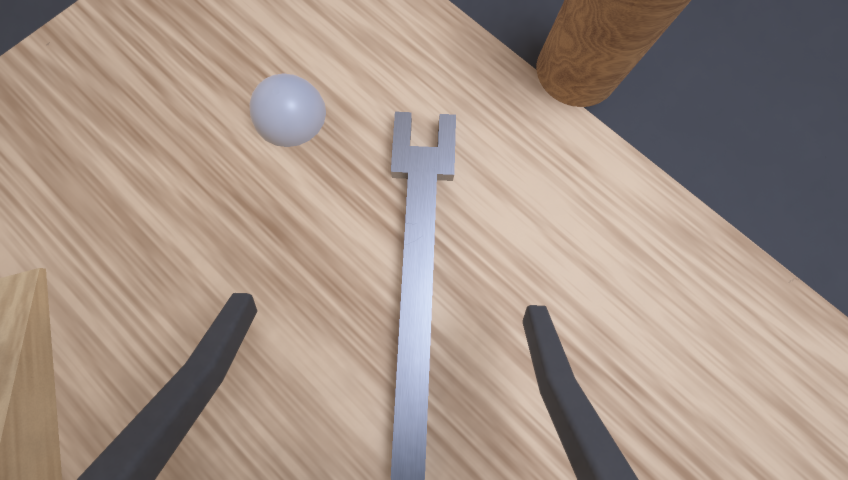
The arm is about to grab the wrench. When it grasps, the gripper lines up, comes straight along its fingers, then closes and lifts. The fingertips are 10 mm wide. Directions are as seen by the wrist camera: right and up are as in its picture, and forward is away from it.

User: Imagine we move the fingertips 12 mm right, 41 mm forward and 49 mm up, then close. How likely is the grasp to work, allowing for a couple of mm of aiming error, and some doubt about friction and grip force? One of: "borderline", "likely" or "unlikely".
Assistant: likely

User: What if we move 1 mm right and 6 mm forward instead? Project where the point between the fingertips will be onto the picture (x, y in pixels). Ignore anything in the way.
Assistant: [393, 306]

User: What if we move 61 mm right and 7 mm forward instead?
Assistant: [548, 305]

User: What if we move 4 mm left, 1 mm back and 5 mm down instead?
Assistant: [379, 324]

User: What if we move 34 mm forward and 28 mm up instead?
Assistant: [397, 233]
